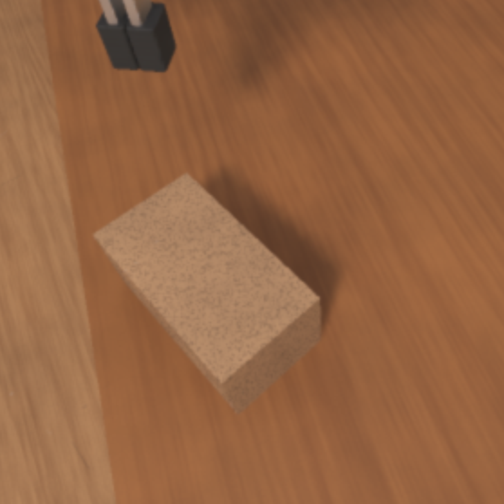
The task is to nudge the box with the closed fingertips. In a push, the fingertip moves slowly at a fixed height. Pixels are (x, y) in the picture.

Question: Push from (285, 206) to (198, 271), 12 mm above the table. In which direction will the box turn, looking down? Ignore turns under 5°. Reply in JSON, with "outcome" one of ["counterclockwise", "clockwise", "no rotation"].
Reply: {"outcome": "counterclockwise"}
